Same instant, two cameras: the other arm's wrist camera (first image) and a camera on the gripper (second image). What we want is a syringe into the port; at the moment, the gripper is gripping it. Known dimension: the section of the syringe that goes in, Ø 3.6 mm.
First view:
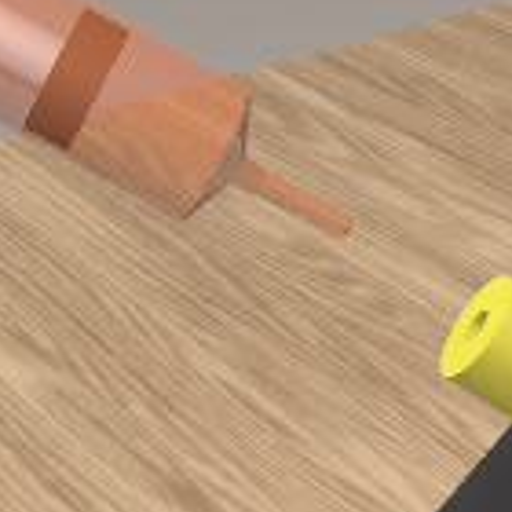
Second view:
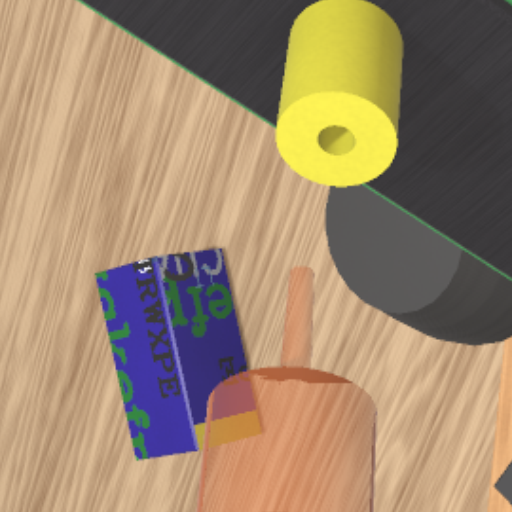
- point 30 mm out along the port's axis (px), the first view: (283, 199)
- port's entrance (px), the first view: (476, 325)
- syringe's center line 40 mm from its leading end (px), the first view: (64, 73)
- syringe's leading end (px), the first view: (348, 229)

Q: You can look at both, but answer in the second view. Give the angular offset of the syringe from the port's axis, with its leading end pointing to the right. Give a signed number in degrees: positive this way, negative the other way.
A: -2

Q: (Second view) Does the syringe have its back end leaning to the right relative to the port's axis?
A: yes
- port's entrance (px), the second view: (336, 140)

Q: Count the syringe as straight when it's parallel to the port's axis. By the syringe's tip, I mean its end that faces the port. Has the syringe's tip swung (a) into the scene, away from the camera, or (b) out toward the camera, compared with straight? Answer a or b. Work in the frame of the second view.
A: b
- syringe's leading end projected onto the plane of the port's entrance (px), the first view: (472, 311)
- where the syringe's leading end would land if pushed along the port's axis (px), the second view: (315, 161)
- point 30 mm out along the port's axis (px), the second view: (318, 315)
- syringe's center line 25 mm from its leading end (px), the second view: (289, 461)

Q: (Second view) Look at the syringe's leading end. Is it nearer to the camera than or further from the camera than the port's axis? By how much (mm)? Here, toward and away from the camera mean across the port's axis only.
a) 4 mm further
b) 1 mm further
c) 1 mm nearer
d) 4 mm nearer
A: a
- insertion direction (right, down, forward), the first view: [0.81, 0.49, 0.32]
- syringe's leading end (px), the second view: (302, 273)
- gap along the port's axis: 20 mm
